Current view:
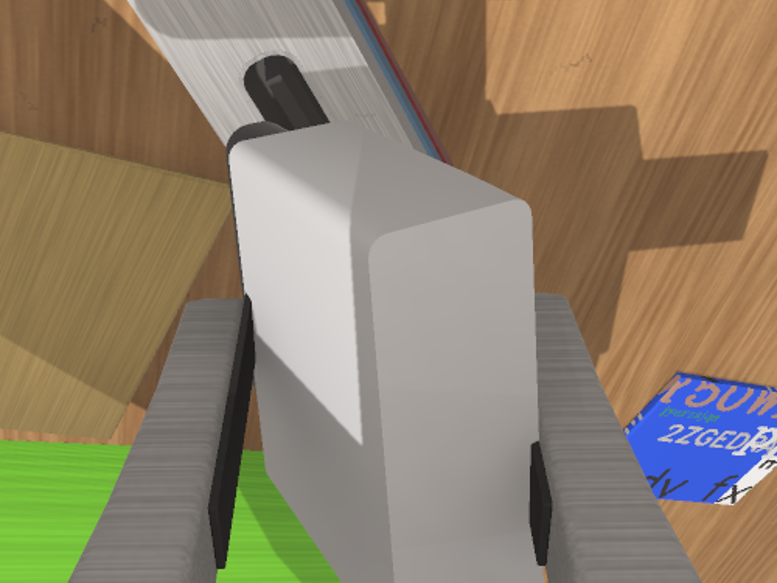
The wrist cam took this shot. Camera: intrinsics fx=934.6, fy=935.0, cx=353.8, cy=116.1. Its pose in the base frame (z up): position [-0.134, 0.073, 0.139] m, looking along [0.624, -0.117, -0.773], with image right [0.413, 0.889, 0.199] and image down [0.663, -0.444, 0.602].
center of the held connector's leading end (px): [268, 265]
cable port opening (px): [319, 156]
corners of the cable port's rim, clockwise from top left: [234, 72], [285, 46], [395, 231], [349, 253]
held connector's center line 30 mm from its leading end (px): [428, 410]
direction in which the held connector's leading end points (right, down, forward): [-0.45, -0.19, 0.87]
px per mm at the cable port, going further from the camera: 7.3
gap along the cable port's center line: 22 mm
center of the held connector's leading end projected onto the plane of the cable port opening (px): [262, 151]
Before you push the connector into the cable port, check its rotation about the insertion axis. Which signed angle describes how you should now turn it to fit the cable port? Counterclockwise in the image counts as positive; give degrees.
+26°
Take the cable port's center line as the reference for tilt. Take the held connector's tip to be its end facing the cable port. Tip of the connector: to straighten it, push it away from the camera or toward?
Toward
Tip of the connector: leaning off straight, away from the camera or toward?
Away
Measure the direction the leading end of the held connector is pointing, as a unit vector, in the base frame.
[0.23, -0.41, -0.88]
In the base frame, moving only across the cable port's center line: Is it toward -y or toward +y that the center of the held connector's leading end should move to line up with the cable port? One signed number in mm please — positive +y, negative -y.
5
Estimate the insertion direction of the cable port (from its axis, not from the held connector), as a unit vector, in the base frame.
[0.20, 0.00, -0.98]
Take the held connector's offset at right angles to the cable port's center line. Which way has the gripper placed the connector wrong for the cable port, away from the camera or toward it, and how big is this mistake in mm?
Toward the camera, 2 mm.
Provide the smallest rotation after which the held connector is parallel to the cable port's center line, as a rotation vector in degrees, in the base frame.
[24, 3, 5]
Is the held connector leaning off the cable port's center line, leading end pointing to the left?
yes
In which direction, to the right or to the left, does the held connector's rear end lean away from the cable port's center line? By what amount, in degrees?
right, 21°
